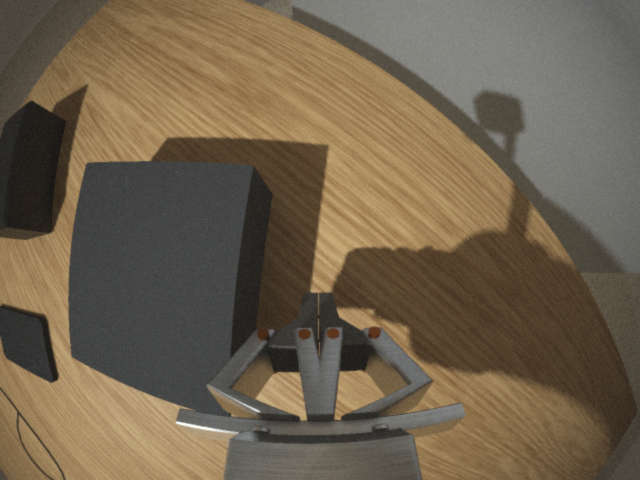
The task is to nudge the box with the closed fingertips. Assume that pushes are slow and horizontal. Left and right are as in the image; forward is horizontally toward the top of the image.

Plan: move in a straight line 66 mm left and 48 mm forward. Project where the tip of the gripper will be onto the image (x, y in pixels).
(186, 206)

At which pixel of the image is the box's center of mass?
(160, 278)

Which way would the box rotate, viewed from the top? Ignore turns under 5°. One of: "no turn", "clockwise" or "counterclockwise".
counterclockwise

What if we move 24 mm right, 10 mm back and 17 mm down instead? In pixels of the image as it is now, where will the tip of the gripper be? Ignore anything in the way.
(363, 320)

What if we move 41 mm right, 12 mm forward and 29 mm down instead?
(389, 277)

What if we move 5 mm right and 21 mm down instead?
(327, 301)

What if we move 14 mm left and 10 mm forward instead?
(287, 287)

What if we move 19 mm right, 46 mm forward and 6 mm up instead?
(360, 205)
